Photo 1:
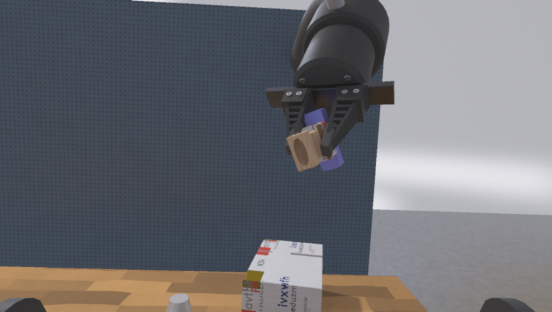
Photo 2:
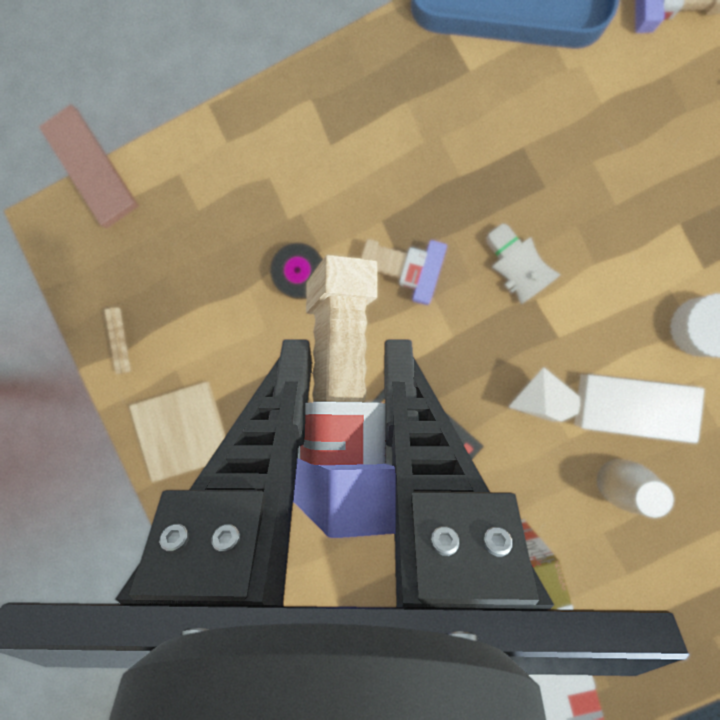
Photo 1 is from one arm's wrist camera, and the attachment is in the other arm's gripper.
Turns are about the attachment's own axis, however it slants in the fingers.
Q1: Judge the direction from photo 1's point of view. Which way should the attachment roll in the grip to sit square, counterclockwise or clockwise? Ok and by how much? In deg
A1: clockwise, 19 degrees
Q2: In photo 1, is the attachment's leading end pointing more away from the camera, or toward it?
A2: toward
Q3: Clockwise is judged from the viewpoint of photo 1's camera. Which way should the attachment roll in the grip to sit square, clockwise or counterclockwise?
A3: clockwise
